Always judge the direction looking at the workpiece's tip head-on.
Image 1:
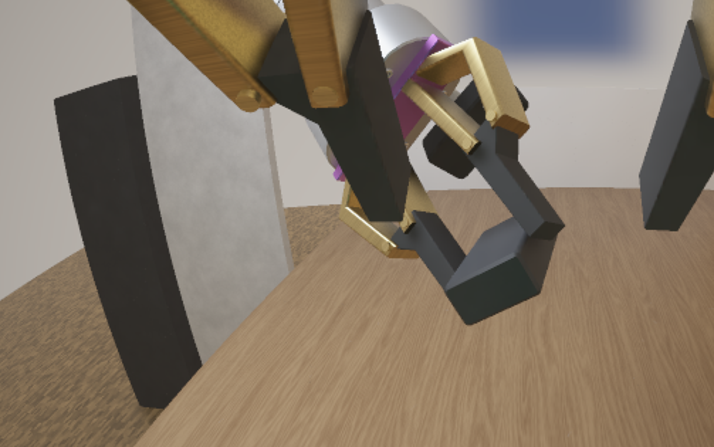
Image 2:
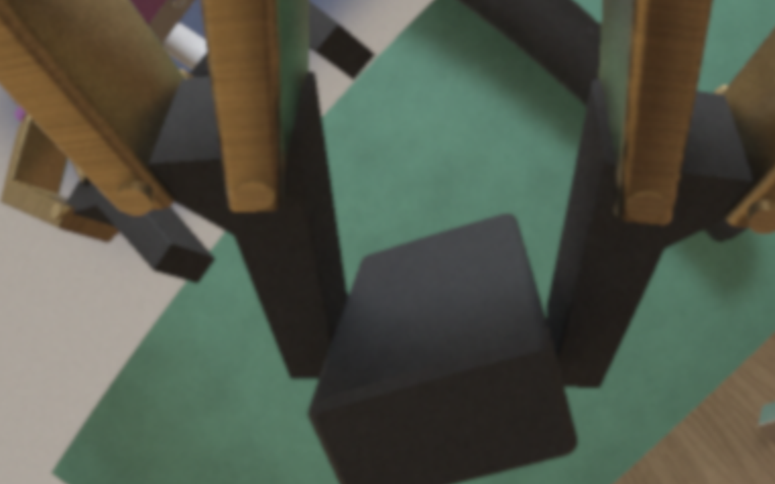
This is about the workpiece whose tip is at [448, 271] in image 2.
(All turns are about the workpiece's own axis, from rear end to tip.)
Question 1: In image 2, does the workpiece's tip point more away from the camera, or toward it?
Away
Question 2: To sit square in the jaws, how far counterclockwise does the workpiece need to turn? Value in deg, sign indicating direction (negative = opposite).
+19
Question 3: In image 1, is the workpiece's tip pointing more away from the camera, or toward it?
Toward
